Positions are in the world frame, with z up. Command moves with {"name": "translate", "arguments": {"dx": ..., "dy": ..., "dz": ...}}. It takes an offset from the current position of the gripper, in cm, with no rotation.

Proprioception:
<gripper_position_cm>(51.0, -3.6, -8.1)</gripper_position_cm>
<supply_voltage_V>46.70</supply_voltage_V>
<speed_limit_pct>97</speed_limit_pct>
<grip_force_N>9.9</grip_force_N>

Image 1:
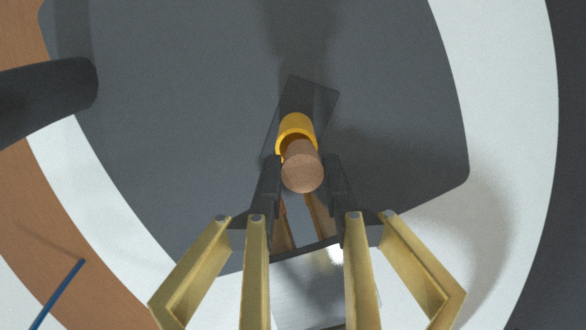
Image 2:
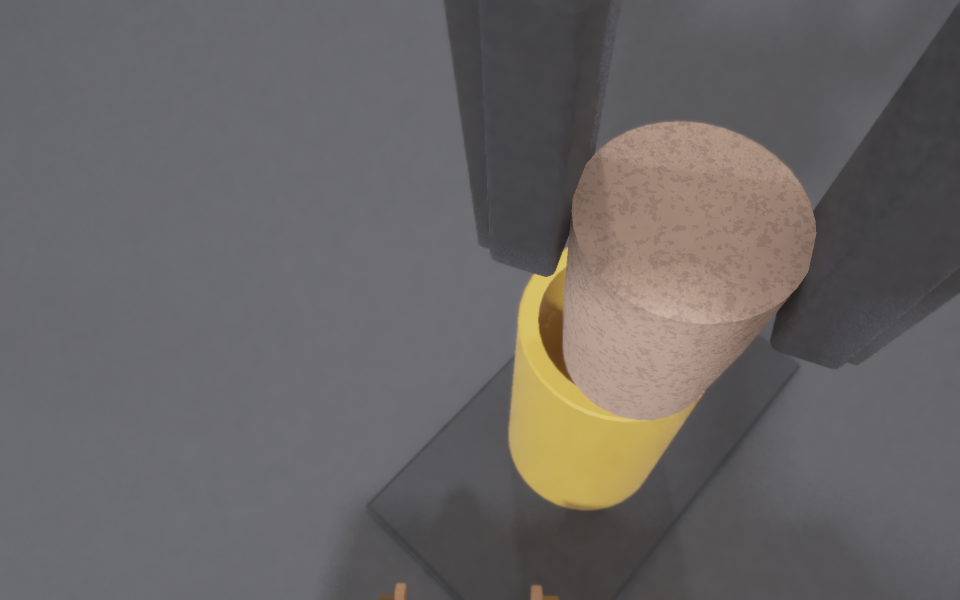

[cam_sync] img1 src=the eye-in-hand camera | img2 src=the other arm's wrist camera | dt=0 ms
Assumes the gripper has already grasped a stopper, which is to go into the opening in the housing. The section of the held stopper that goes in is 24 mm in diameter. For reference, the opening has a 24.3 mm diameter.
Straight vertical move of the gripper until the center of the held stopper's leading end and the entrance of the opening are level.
{"name": "translate", "arguments": {"dx": 0.0, "dy": 0.0, "dz": 0.0}}
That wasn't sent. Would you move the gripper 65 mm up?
{"name": "translate", "arguments": {"dx": 0.0, "dy": 0.0, "dz": 6.5}}
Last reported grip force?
9.9 N
